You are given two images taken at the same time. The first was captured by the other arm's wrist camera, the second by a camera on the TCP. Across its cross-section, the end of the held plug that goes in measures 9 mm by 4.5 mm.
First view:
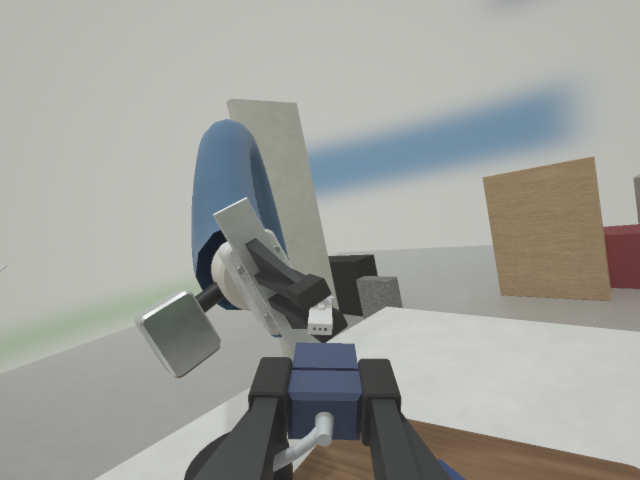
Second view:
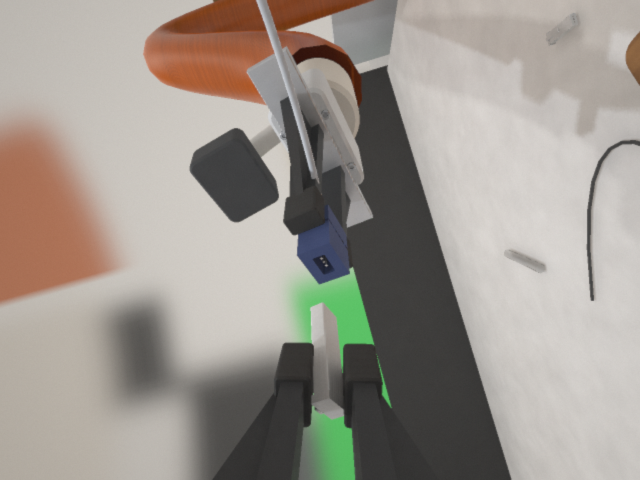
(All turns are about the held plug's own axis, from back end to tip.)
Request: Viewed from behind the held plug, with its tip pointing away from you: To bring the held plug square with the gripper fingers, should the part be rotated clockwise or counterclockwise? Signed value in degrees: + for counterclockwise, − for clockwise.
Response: -29
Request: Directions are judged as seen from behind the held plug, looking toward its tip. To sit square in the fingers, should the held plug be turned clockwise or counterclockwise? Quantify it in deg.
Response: clockwise, 29 degrees
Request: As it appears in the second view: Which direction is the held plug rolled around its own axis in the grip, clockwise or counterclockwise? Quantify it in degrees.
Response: counterclockwise, 29 degrees
